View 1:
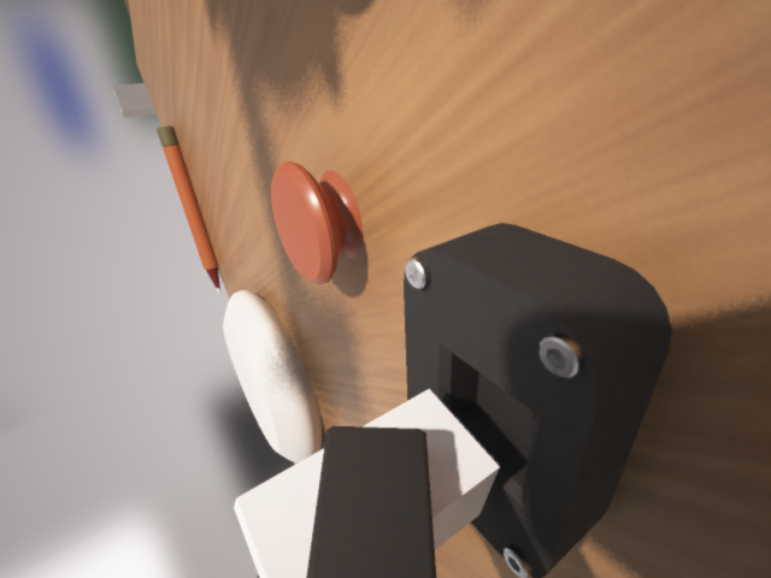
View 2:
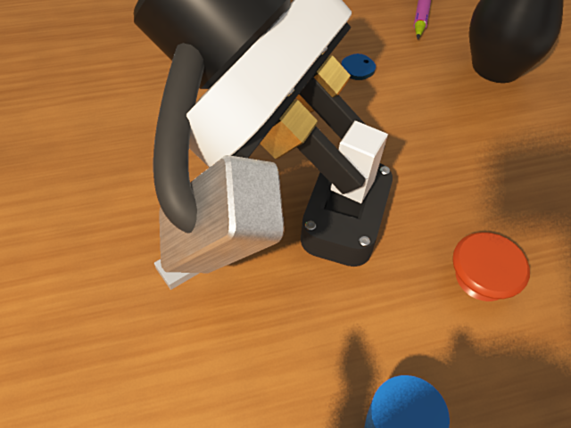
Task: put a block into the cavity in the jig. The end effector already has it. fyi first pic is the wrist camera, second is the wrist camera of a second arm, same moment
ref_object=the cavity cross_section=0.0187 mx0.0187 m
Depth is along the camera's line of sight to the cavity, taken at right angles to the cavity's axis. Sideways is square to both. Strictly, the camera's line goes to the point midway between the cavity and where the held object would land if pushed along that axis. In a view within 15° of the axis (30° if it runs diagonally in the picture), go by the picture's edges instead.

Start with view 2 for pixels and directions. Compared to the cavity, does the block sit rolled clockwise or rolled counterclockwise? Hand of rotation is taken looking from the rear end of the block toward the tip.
Clockwise
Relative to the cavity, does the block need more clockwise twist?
No.
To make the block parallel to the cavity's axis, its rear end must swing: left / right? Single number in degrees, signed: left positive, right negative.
1
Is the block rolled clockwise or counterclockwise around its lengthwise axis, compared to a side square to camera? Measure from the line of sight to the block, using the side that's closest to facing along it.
Clockwise
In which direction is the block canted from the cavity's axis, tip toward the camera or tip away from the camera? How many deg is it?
Toward, 1 degree
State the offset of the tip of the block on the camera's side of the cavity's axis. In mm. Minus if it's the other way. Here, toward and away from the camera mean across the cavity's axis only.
-6.6
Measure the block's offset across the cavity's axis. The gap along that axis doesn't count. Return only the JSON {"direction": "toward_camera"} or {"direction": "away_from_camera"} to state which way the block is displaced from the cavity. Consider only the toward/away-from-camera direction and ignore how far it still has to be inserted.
{"direction": "away_from_camera"}
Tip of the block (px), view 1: (457, 449)
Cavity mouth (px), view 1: (479, 422)
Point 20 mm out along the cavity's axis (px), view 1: (387, 483)
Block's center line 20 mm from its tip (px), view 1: (365, 512)
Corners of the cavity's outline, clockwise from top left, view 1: (445, 354), (529, 417), (515, 493), (443, 425)
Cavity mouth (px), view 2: (345, 198)
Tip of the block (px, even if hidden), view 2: (352, 186)
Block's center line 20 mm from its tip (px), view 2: (358, 161)
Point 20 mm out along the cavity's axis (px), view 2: (350, 174)
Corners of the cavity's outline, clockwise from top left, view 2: (333, 181), (366, 190), (358, 216), (323, 207)
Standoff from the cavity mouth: 3.3 mm
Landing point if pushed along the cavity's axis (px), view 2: (351, 189)
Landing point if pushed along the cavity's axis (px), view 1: (470, 440)
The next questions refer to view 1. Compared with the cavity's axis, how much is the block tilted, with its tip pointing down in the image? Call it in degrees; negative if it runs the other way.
0
